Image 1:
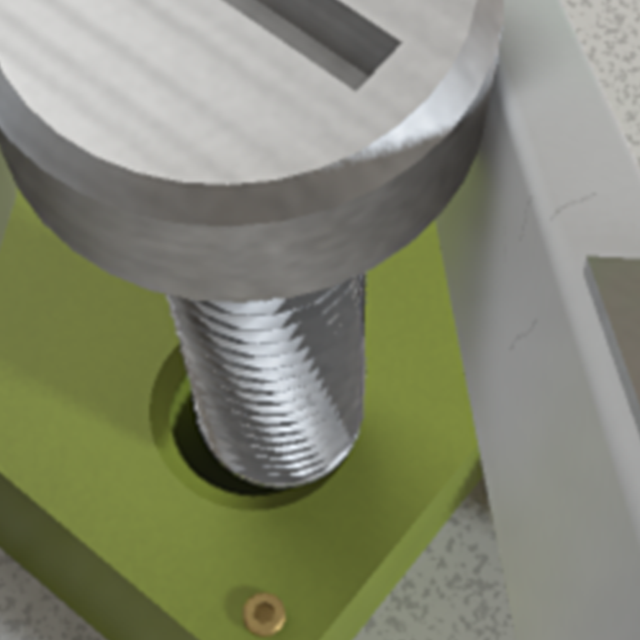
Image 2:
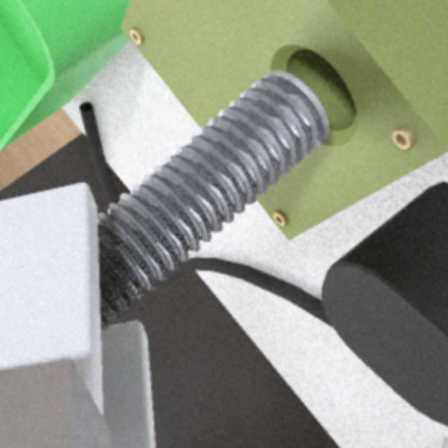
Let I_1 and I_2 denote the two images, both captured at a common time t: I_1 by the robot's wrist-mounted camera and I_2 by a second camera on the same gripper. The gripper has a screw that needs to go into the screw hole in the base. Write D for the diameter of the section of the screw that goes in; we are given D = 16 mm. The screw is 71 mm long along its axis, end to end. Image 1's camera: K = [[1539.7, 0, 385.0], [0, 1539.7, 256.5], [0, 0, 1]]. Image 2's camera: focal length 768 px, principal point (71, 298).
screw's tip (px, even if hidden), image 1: (282, 411)
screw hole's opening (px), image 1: (254, 409)
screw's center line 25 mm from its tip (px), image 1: (269, 305)
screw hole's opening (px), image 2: (311, 96)
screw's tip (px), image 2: (297, 105)
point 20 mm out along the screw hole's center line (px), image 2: (227, 159)
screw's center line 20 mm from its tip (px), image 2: (212, 178)
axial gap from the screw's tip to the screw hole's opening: 5.2 mm
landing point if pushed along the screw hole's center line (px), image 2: (319, 89)
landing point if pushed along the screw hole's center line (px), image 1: (279, 429)

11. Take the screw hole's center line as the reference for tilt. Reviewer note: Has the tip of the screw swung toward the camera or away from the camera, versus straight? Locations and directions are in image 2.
The tip has swung 4.0° toward the camera.

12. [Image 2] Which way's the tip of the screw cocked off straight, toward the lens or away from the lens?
Toward

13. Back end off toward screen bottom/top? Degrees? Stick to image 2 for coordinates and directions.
Toward screen bottom, 3.7°

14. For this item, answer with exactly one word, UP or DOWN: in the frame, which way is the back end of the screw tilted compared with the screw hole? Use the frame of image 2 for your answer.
DOWN

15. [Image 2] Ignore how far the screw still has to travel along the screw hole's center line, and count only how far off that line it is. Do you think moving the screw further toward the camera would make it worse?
Yes
